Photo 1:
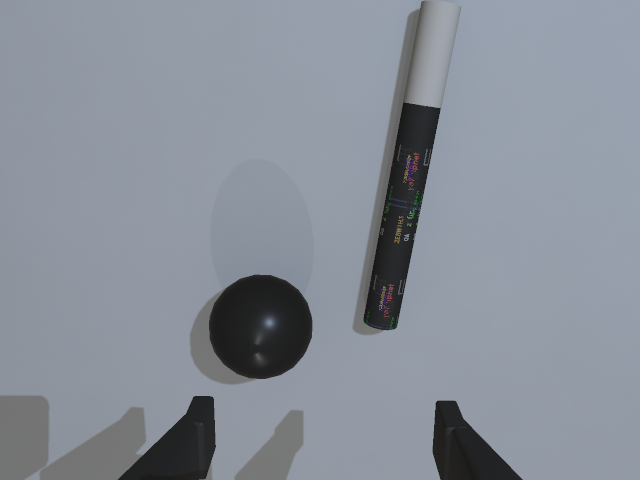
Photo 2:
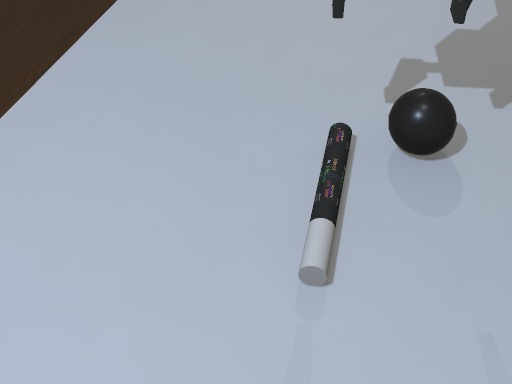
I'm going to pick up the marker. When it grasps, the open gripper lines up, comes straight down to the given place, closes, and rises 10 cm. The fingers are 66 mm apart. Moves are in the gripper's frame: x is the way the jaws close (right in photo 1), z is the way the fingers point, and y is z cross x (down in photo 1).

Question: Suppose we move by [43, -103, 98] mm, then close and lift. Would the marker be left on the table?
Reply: No.

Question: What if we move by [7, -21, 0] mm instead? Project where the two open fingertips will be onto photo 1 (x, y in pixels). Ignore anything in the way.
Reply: [236, 359] and [462, 363]

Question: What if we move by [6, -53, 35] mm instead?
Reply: [247, 227] and [443, 229]

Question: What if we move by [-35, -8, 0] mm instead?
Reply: [97, 397] and [317, 401]
